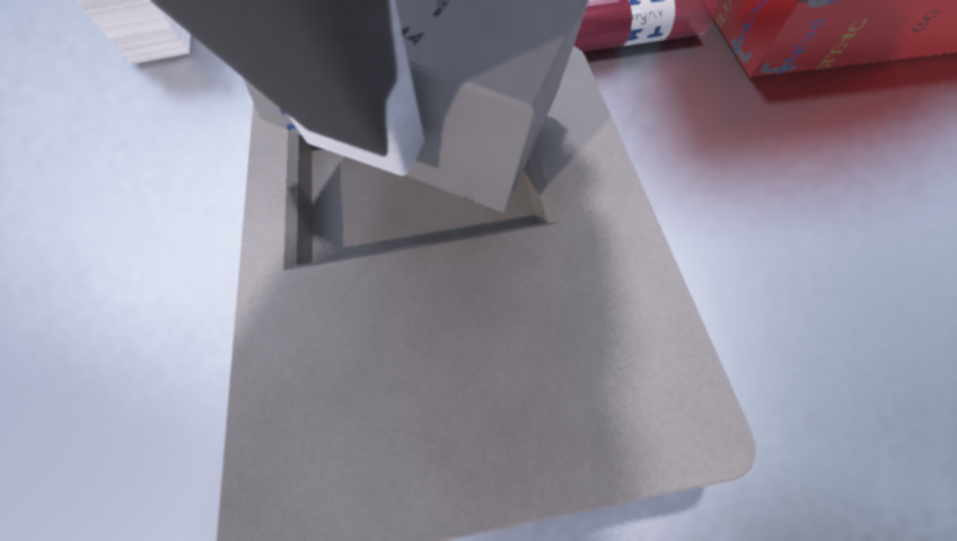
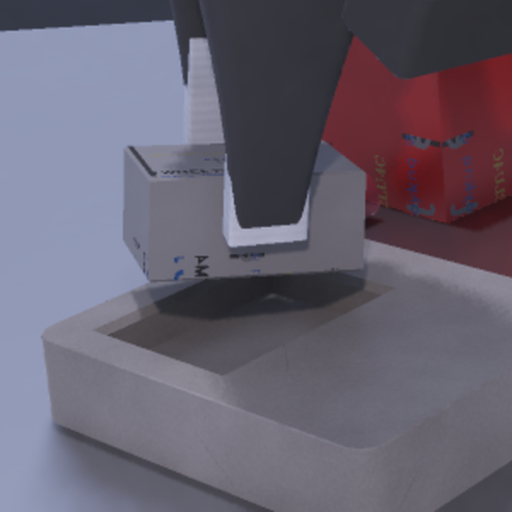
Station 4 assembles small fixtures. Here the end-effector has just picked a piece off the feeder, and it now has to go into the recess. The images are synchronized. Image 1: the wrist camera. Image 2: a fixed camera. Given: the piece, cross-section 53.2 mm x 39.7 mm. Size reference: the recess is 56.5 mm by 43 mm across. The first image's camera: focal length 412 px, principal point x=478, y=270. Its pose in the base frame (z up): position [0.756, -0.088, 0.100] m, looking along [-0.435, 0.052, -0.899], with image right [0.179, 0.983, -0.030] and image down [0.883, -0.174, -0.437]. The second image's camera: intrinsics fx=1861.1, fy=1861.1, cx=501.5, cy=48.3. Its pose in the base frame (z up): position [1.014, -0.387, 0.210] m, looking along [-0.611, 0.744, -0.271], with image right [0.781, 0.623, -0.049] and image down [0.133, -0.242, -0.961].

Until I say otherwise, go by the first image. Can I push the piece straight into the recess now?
No. Tilt the piece's upper end 9 deg to the left, pivoting on its lower end. Roll it 31 deg anticlockwise, as seen from its upper end. Shift the piece 5.0 mm to the left and 5.4 mm toward the viewer. Then guide it straight in.
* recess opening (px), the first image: x=412, y=163
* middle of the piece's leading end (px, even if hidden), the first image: x=421, y=107
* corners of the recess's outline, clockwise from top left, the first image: x=295, y=117, x=508, y=84, x=548, y=217, x=292, y=261
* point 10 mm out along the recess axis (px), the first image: x=404, y=132
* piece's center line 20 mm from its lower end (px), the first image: x=421, y=17
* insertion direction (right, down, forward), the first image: [0.03, 0.44, 0.90]
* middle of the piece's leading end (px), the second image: x=240, y=256
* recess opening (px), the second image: x=246, y=308
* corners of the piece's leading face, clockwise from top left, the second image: x=126, y=243, x=321, y=234, x=359, y=270, x=150, y=282
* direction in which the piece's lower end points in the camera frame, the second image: [-0.04, 0.99, 0.14]
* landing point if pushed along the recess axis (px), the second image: x=244, y=297
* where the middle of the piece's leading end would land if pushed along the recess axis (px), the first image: x=428, y=142
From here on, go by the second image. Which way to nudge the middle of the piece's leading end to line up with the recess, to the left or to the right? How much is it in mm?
right, 0.3 mm
